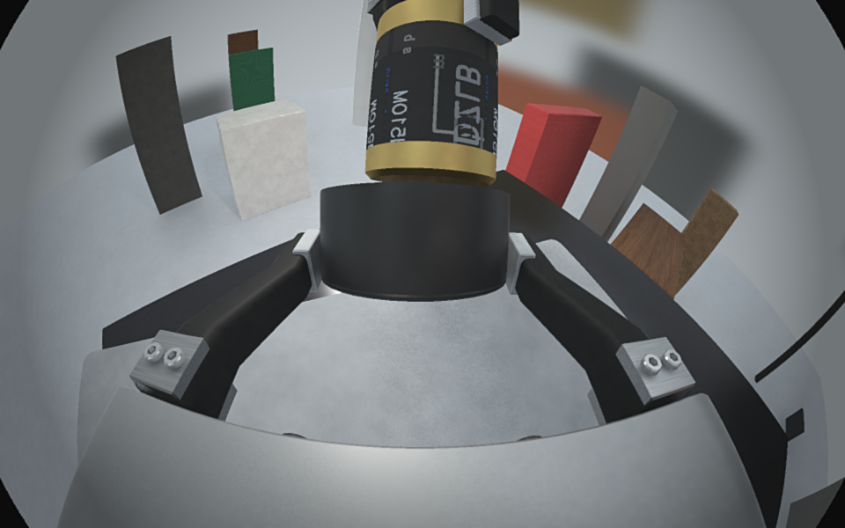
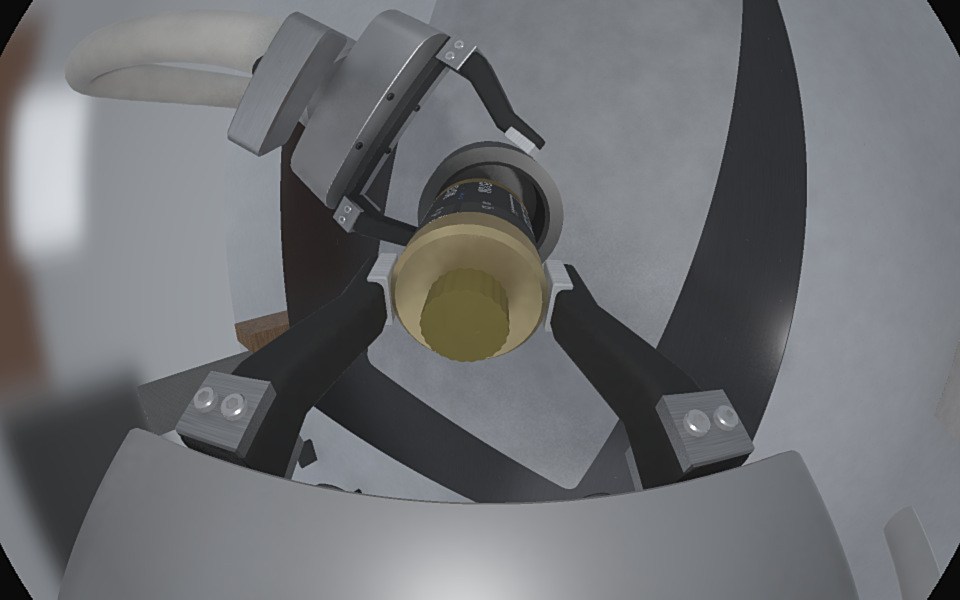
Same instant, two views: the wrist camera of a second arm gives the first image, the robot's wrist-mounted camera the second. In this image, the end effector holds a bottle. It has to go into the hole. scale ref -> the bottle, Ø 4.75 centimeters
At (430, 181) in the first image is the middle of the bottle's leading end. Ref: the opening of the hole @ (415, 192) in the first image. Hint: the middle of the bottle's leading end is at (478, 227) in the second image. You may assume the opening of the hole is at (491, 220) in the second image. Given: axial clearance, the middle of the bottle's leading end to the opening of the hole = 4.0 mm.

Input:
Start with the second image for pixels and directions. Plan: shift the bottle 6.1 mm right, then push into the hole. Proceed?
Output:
Not yet. Tilt the bottle's rear end 2.8 degrees right, pivoting on its leading end. Then make that move, and guide it straight in.
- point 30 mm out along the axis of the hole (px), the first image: (417, 117)
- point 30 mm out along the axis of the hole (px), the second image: (493, 244)
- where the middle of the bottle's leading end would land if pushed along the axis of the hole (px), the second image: (478, 224)
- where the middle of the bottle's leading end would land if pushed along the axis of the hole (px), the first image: (429, 192)
